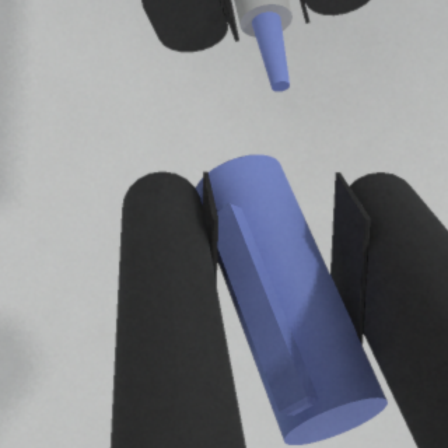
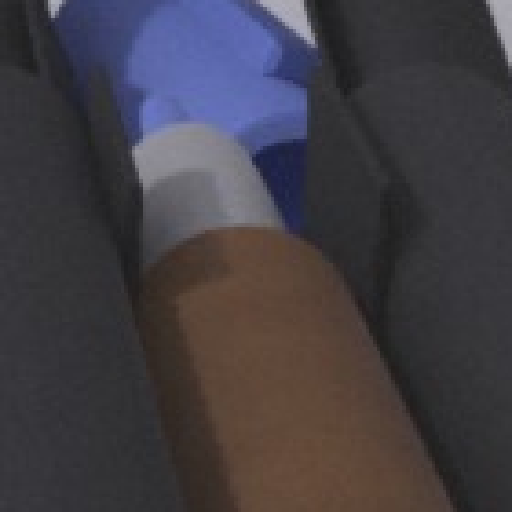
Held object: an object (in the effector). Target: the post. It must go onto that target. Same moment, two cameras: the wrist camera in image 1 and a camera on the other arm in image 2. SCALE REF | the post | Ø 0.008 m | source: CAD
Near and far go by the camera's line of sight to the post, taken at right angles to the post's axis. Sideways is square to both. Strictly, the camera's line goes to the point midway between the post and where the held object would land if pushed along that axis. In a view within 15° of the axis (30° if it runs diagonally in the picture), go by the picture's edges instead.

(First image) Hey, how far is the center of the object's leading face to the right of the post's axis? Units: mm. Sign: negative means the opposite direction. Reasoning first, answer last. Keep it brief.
Leading end at [236, 180], post at [280, 86]
Gap along the axis ≈ 7.0 mm
Pushed straight on, it lands at [229, 135]
Its miss has a component of 60.2 px to the left
Scale that way ≈ 7.53 px/mm
Offset = 60.2 / 7.53 = 8.0 mm
Answer: -8.0
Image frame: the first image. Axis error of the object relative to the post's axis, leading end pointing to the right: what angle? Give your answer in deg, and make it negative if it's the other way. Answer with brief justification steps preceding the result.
Leading end at [236, 180]
30 mm back along its center line: [327, 401]
If it were straight, that would be at [277, 414]
The difference has a component of 51.6 px to the right
At about 8.87 px/mm, that's 51.6 / 8.87 = 5.8 mm
Its tail end leans asin(5.8 / 30) = 11° that way, so its leading end points to the left
Answer: -11
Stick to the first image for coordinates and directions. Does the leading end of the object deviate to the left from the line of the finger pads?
yes
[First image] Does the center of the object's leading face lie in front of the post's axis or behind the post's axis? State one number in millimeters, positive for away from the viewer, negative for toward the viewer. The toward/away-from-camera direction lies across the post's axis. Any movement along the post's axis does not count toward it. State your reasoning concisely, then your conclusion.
The first image: leading end at [236, 180], post at [280, 86]
The second image: leading end at [290, 211], post at [161, 113]
Let g be the gap along the axis, d the offset away from the first image's camera, and s the offset to the right in the first image
s ≈ -8.0 mm
In the first image it looks 11.0 mm out along the axis: 0.84 g + 0.54 d + 0.02 s = 11.0
In the second image it looks -7.9 mm out along the axis: 0.37 g - 0.9 d + 0.23 s = -7.9
Solving: g = 7.1 mm, d = 9.6 mm
Answer: 9.6
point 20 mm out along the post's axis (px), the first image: [312, 229]
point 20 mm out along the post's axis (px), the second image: [121, 2]
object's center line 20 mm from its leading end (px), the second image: [181, 102]
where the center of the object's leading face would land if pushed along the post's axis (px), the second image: [313, 260]
